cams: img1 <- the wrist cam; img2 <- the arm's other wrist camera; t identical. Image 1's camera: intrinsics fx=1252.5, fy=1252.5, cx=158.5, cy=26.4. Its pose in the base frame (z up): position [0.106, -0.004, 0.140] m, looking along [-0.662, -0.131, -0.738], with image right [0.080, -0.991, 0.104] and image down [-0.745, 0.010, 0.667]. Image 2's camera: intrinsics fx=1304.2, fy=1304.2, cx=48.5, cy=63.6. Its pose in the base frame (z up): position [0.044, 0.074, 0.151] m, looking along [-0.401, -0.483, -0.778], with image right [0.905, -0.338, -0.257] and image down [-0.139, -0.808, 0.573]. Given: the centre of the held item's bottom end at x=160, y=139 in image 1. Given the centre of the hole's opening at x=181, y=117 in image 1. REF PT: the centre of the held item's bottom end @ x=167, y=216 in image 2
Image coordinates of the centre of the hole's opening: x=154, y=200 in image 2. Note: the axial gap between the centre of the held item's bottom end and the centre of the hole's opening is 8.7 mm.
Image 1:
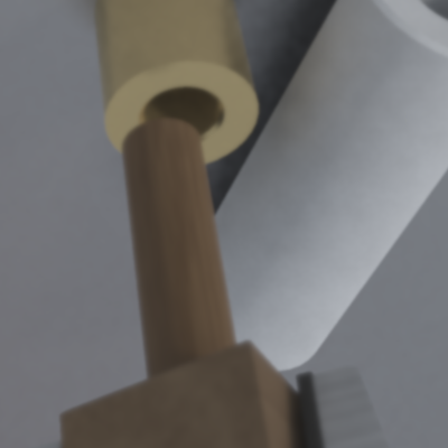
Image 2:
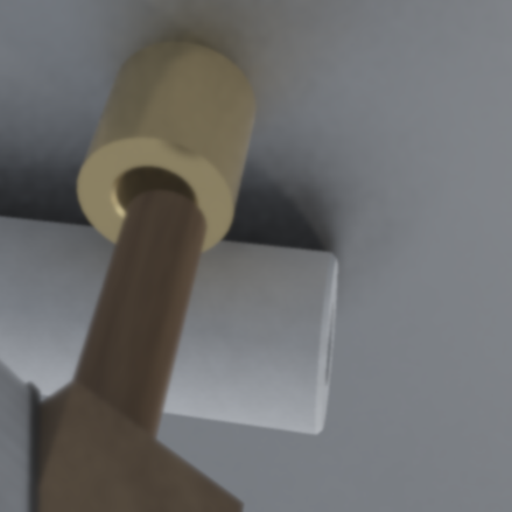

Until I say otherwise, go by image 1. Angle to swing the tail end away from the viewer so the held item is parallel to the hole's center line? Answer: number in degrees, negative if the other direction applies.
0

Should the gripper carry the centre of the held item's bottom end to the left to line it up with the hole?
no

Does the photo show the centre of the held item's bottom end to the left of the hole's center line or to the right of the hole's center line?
left

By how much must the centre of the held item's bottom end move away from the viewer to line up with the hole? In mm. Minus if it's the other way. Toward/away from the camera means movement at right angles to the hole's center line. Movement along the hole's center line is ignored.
5.7

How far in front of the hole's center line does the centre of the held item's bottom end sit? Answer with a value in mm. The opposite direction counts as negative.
5.7
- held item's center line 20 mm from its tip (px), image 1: x=178, y=265
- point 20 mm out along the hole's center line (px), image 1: x=200, y=232
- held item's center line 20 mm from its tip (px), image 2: x=134, y=333
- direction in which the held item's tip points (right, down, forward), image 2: [0.26, -0.57, 0.78]
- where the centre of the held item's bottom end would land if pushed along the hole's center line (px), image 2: x=180, y=171
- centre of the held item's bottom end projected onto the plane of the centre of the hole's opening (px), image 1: x=153, y=92

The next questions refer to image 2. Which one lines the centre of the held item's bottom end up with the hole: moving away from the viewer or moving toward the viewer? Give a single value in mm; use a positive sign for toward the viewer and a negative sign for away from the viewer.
-6.1

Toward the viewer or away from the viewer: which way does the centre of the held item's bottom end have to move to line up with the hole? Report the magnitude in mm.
6.1 mm away
